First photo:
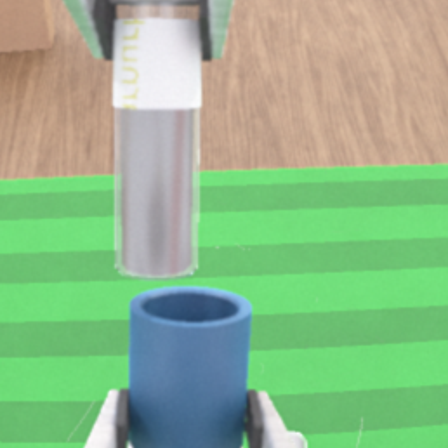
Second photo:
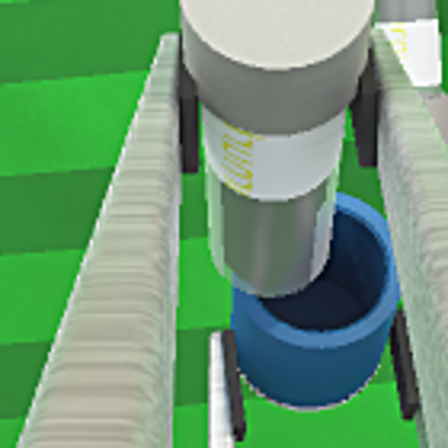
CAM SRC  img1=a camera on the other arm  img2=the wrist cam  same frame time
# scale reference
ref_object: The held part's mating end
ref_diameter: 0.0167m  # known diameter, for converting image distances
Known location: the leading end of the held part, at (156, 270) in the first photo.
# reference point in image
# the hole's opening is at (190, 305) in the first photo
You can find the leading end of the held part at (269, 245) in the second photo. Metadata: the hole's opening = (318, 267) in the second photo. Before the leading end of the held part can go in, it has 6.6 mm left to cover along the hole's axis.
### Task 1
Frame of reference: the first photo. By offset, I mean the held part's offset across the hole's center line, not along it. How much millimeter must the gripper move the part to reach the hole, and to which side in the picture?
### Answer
7.1 mm to the right
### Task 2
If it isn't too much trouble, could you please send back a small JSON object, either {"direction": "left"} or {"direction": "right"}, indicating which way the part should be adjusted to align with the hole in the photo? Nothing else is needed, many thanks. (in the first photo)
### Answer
{"direction": "right"}
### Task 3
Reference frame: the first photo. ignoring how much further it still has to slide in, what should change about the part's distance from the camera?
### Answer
make it closer
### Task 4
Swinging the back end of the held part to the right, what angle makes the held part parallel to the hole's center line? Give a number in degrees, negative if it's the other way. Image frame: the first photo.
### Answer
1
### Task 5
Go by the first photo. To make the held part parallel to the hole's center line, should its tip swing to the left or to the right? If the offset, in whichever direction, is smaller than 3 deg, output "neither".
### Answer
neither
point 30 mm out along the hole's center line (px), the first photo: (195, 158)
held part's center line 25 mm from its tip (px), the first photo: (156, 147)
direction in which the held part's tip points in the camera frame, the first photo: [-0.01, 0.98, 0.22]
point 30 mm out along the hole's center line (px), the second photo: (332, 180)
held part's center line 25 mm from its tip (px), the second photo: (272, 167)
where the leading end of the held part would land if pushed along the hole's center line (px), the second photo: (268, 262)
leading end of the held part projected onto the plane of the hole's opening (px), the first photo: (155, 301)
